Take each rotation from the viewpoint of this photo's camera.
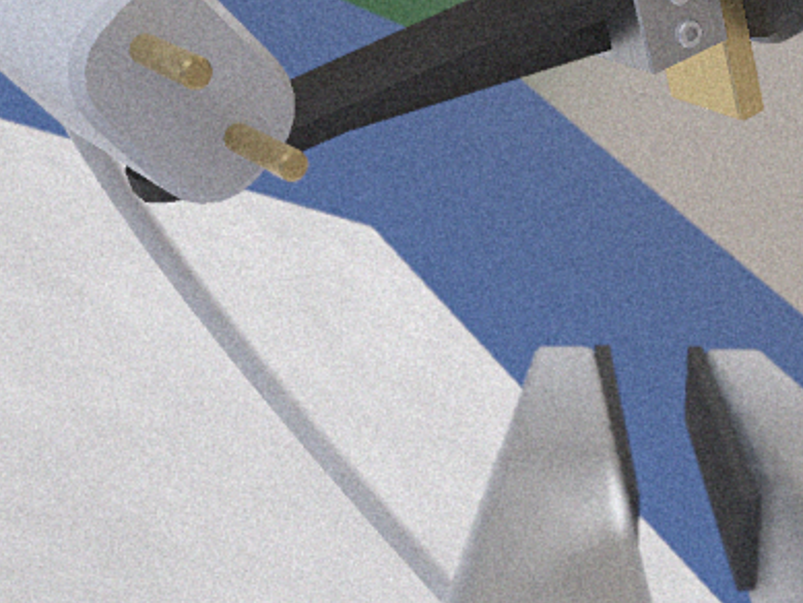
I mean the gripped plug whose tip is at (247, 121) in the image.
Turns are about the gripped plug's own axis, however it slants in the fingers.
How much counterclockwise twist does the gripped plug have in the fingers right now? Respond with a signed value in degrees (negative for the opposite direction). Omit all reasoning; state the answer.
26
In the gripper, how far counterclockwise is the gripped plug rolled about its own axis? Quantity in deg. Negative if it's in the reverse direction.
26
